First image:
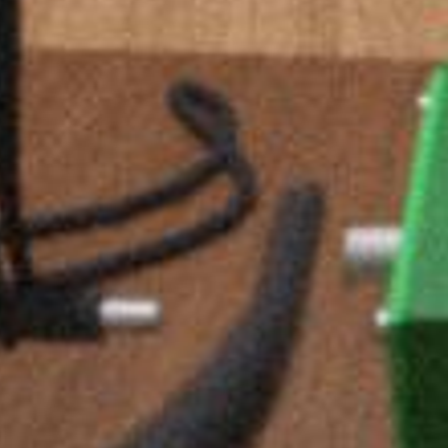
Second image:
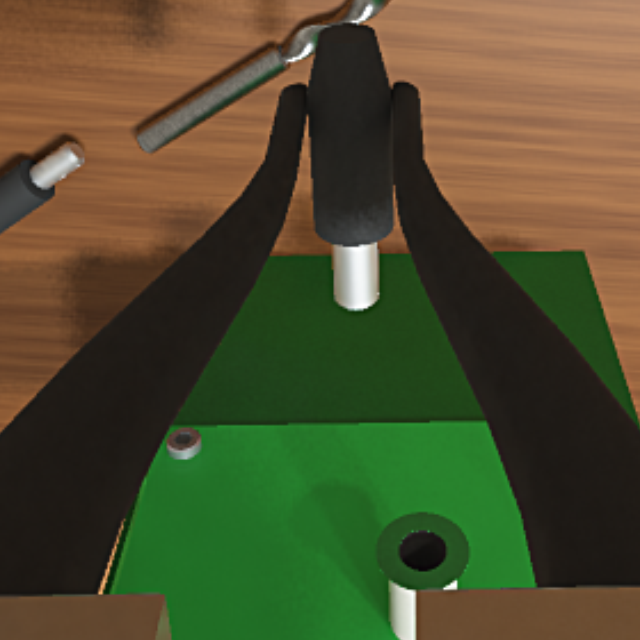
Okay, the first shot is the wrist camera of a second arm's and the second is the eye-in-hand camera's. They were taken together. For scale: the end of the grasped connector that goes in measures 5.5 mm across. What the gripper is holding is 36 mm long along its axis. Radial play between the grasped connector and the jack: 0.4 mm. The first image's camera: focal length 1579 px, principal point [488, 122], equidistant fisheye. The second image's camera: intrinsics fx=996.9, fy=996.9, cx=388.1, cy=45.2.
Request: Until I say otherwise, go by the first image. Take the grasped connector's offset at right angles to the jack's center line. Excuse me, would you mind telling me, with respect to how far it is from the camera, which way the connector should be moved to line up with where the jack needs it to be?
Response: Farther from the camera

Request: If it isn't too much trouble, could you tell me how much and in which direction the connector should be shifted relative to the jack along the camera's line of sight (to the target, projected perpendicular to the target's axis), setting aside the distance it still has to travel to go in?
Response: 1.7 mm away from the camera

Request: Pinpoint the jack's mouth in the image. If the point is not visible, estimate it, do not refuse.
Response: [349, 256]

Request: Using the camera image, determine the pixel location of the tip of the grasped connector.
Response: [161, 318]

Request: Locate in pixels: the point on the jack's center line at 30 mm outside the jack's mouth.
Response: [179, 255]

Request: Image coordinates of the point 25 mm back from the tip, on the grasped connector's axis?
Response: [27, 315]

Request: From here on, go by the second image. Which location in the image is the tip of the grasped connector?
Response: [356, 300]

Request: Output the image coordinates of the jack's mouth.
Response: [422, 550]

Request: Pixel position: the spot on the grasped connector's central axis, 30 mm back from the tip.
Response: [348, 78]

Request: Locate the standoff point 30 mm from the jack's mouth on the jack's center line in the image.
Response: [421, 361]

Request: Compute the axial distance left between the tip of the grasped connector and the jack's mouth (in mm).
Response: 32.7 mm

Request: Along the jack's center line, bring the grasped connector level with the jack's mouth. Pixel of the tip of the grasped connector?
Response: [364, 500]

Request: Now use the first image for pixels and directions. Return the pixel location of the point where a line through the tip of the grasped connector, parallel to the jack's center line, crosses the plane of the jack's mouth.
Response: [347, 321]

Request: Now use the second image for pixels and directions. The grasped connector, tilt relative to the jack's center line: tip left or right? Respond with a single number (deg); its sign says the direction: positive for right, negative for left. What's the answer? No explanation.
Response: 0
